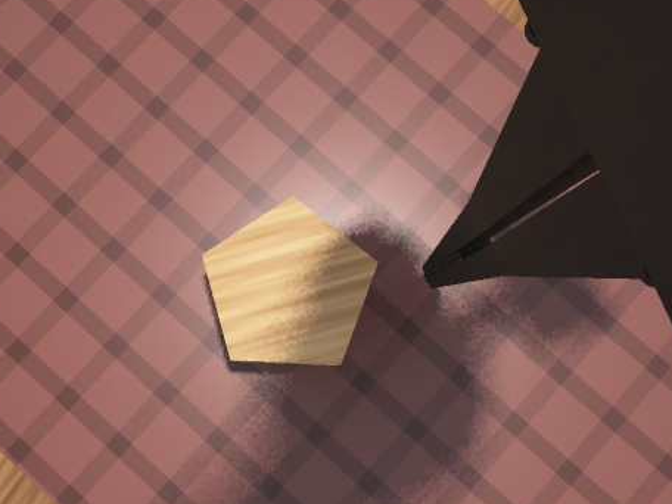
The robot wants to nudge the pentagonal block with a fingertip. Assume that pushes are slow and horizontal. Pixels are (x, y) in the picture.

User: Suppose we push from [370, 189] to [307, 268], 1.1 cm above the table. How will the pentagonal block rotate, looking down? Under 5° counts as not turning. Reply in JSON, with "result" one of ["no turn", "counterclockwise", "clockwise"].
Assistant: {"result": "no turn"}
